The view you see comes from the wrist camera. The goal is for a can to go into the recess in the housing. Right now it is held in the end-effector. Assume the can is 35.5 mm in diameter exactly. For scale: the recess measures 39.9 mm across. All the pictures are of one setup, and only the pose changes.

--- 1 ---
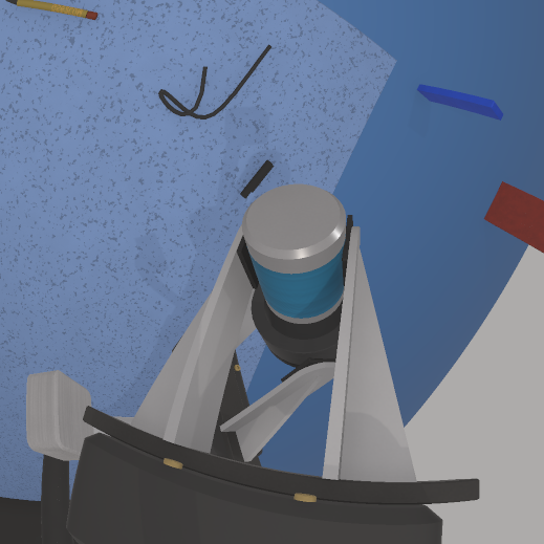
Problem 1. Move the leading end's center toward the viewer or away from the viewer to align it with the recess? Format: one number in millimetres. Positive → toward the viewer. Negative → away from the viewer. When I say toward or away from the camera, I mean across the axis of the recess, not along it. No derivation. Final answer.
0.9
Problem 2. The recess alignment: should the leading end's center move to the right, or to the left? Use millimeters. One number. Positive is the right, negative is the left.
-0.4
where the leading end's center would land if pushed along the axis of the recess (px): (306, 298)
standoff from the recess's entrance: 6.8 mm

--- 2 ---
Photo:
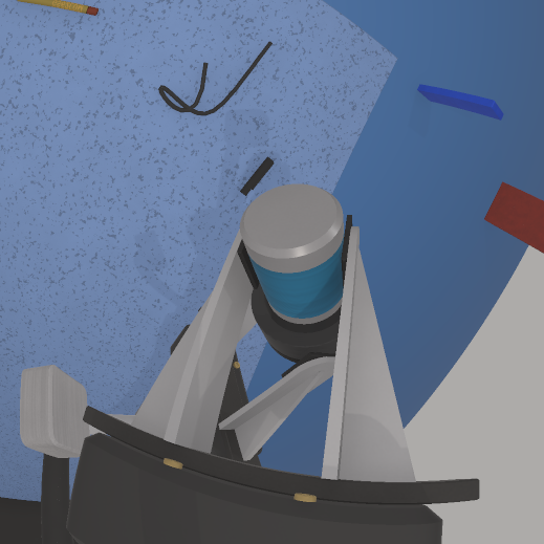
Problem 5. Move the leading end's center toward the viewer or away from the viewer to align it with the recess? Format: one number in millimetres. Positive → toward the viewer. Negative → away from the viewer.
0.0
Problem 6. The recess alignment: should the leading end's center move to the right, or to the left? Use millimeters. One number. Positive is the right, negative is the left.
0.0
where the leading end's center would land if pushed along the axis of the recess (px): (307, 293)
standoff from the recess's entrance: 2.0 mm

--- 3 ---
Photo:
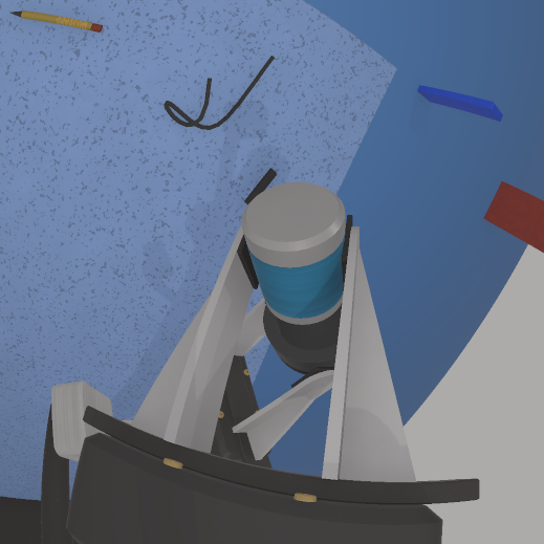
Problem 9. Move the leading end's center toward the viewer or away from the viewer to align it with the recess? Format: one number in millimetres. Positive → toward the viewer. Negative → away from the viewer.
-1.8
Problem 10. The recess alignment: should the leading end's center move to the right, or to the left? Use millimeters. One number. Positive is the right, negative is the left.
1.5
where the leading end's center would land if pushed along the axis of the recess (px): (311, 317)
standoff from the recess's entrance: 24.1 mm

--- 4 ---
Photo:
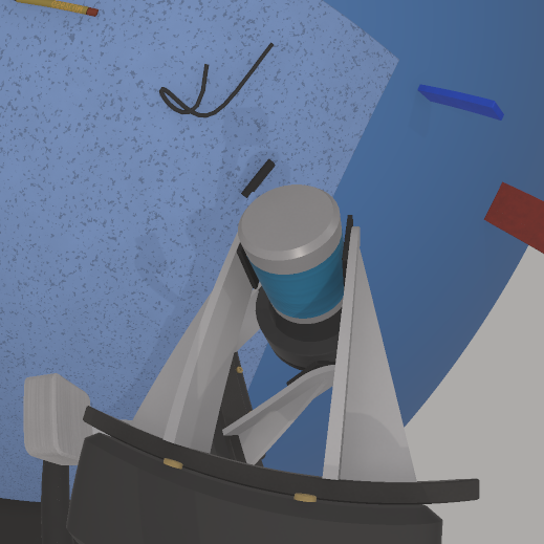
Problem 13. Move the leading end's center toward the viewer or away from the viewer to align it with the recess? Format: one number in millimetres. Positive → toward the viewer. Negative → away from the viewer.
3.6
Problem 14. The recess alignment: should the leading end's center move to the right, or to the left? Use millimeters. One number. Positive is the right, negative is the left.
0.1
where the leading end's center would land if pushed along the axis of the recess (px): (310, 294)
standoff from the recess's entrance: 3.7 mm

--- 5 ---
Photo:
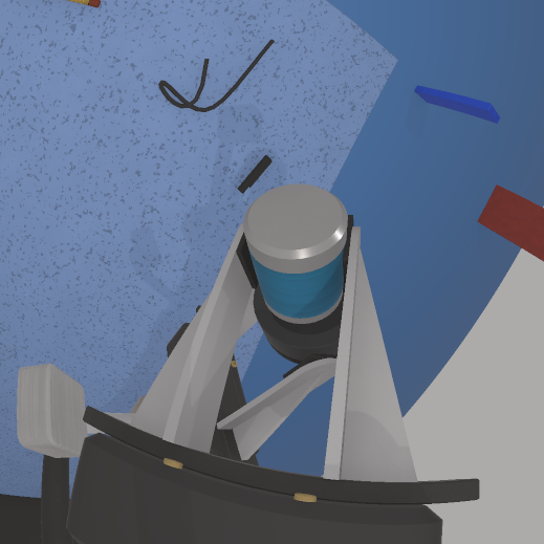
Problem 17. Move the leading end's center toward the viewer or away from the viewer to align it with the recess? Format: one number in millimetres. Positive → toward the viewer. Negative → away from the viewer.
1.1
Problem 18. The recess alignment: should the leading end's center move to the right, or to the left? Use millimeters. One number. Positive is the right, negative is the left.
2.8
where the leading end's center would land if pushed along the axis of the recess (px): (303, 293)
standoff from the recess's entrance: 2.7 mm

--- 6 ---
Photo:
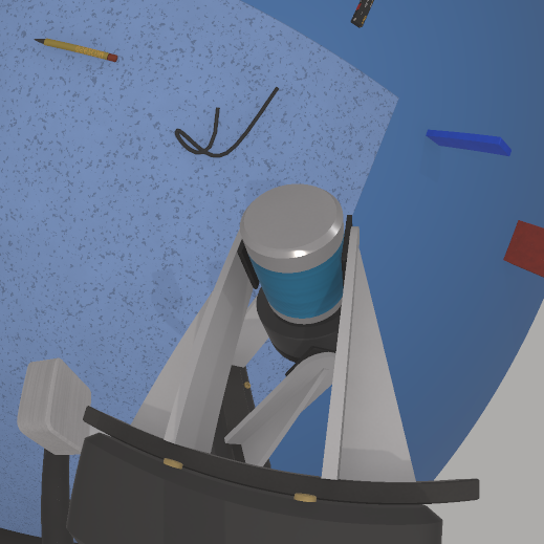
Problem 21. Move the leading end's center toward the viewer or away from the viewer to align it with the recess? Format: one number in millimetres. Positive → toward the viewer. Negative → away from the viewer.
-3.0
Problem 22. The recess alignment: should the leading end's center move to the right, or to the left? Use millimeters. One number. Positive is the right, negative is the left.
1.4
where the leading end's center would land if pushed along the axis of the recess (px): (308, 297)
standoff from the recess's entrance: 4.8 mm
